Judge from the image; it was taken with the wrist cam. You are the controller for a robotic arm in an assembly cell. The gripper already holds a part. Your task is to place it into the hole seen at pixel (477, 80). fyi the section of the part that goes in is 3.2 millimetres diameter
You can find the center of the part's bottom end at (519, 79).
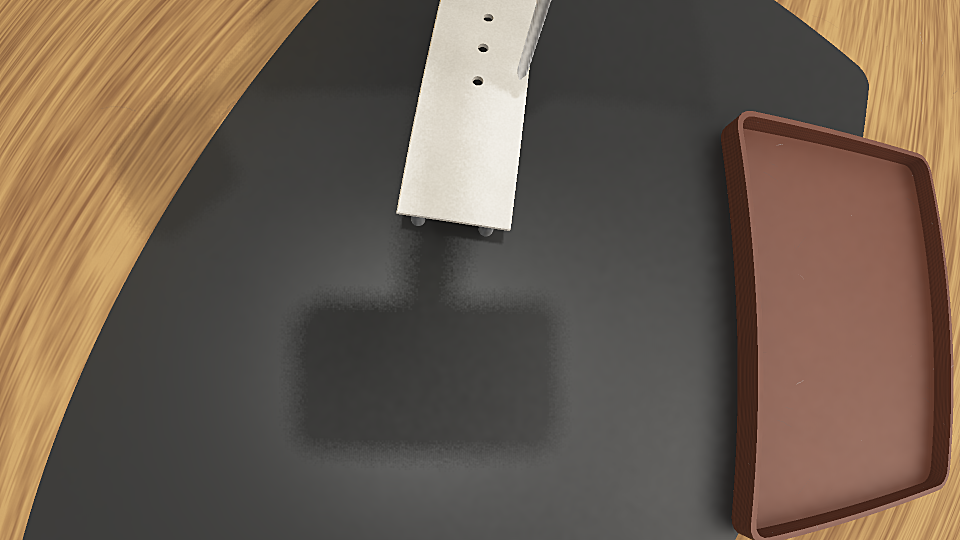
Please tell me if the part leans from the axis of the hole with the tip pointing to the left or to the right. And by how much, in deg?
1 degree right

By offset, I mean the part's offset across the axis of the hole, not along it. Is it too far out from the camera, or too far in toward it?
Too far in toward the camera, 3.1 mm.

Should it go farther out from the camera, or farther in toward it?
Farther out from the camera, 3.1 mm.
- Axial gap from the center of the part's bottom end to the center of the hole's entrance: 12.3 mm

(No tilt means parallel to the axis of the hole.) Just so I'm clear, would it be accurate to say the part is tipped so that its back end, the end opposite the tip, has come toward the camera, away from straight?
Yes

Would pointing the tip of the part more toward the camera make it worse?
No
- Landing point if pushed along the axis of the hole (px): (513, 98)
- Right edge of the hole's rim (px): (483, 82)
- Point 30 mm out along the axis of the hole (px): (488, 27)
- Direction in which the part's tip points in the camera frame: [-0.07, 0.14, 0.99]
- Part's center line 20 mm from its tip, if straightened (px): (532, 43)
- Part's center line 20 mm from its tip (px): (530, 45)
